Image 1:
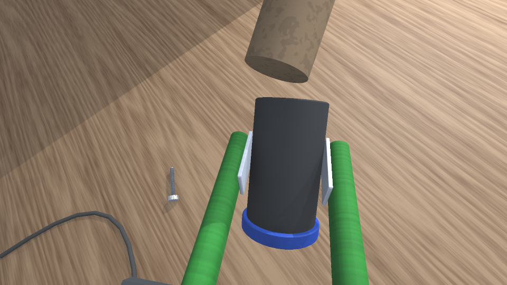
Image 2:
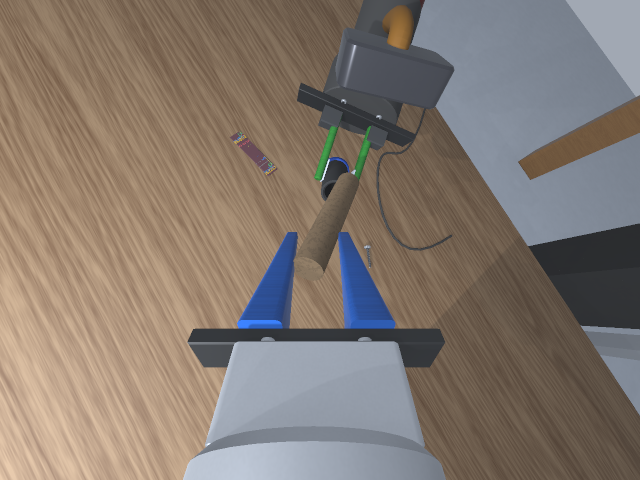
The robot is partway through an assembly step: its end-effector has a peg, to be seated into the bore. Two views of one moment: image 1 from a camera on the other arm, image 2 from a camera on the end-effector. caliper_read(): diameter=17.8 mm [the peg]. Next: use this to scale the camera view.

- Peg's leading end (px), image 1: [275, 70]
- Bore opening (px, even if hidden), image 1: [291, 100]
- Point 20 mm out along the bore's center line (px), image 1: [297, 39]
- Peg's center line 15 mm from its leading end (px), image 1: [294, 16]
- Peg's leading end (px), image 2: [348, 182]
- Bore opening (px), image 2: [334, 193]
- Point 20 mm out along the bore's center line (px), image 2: [334, 205]
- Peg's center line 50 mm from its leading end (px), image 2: [331, 218]
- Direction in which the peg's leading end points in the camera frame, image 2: [0.31, -0.64, 0.71]
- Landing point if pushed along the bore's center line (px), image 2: [348, 179]
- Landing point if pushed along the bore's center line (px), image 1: [273, 95]
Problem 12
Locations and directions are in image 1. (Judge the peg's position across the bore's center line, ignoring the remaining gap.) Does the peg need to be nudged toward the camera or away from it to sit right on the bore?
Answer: Away from it
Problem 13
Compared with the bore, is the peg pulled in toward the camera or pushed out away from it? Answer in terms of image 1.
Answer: Pulled in
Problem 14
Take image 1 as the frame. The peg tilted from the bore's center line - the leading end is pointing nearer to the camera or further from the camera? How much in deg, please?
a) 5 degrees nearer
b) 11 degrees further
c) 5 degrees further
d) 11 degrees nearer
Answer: a
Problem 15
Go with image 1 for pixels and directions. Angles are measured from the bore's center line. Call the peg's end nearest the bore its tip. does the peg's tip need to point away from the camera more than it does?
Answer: yes
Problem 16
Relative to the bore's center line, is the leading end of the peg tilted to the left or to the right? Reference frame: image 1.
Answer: Left
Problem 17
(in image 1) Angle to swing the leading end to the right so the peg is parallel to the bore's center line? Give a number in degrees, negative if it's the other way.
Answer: 13
